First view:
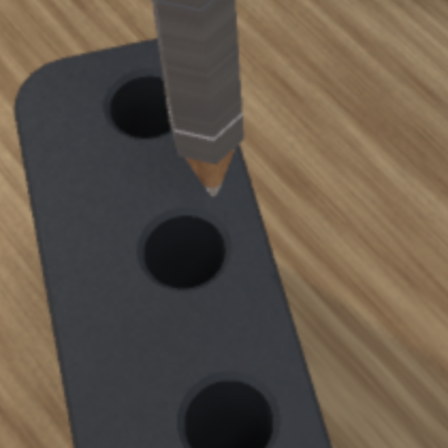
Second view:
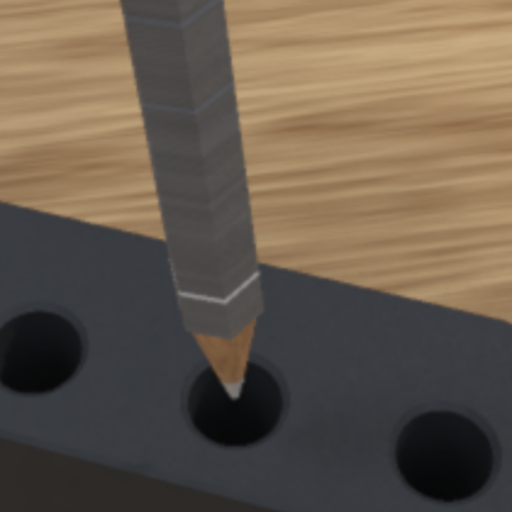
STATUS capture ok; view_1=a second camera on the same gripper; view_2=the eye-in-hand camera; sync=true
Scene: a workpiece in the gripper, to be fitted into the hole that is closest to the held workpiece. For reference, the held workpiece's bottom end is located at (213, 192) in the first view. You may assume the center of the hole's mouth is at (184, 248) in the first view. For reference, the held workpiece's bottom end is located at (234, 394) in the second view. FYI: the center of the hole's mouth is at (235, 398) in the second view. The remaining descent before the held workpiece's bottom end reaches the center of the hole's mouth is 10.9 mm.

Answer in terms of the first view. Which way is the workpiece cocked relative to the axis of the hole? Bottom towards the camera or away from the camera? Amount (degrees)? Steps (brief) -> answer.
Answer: Bottom at (213, 192)
30 mm back along its center line: (202, 88)
If it were straight, that would be at (206, 66)
The difference has a component of 20.5 px towards the camera
At about 6.37 px/mm, that's 20.5 / 6.37 = 3.2 mm
Its rear end leans asin(3.2 / 30) = 6° that way, so its bottom points away from the camera
Answer: 6 degrees away

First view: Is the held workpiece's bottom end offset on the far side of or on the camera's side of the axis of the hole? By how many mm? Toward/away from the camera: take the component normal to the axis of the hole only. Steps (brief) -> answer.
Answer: The first view: bottom at (213, 192), hole at (184, 248)
The second view: bottom at (234, 394), hole at (235, 398)
Let g be the gap along the axis, d the offset away from the first view's camera, and s the offset to the right in the first view
s ≈ 4.8 mm
In the first view it looks 7.3 mm out along the axis: 0.5 g + 0.87 d - 0.02 s = 7.3
In the second view it looks 0.5 mm out along the axis: 0.47 g - 0.38 d - 0.8 s = 0.5
Solving: g = 11.0 mm, d = 2.2 mm
Answer: 2.2 mm to the far side

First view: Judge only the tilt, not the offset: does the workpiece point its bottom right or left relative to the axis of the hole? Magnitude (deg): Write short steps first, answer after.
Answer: Bottom at (213, 192)
30 mm back along its center line: (202, 88)
If it were straight, that would be at (206, 66)
The difference has a component of 5.7 px left
At about 7.89 px/mm, that's 5.7 / 7.89 = 0.7 mm
Its rear end leans asin(0.7 / 30) = 1° that way, so its bottom points right
Answer: 1 degree right
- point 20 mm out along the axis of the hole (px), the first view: (177, 174)
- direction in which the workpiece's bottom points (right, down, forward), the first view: [0.01, 0.60, 0.80]
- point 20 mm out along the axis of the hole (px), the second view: (234, 315)
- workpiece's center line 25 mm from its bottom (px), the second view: (214, 268)
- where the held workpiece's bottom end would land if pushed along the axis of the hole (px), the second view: (234, 437)
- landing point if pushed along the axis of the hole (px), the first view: (215, 232)
